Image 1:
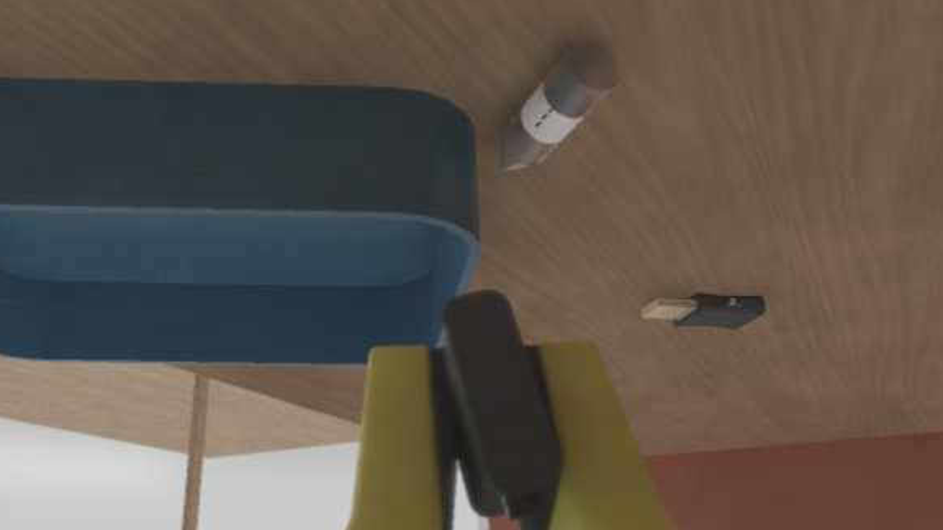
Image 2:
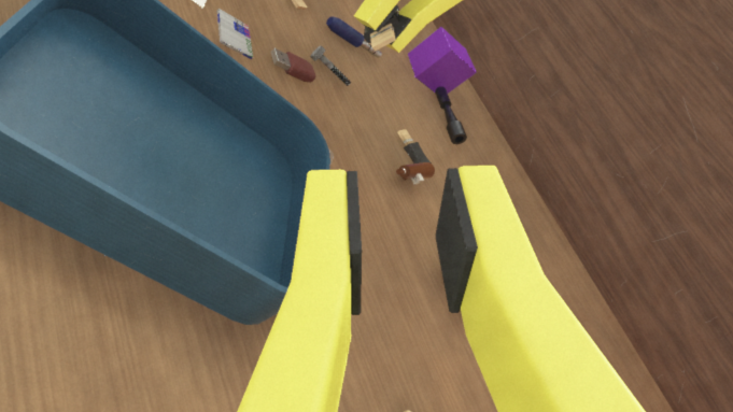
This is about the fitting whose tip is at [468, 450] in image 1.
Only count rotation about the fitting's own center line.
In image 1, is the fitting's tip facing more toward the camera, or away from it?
away
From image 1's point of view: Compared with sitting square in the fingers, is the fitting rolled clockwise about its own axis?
no
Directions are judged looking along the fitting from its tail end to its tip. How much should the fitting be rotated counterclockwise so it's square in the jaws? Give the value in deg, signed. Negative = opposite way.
-12
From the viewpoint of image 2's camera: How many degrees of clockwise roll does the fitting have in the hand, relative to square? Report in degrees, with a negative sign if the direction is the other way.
12
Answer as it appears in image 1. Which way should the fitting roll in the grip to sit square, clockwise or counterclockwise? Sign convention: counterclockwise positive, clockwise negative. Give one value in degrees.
-12
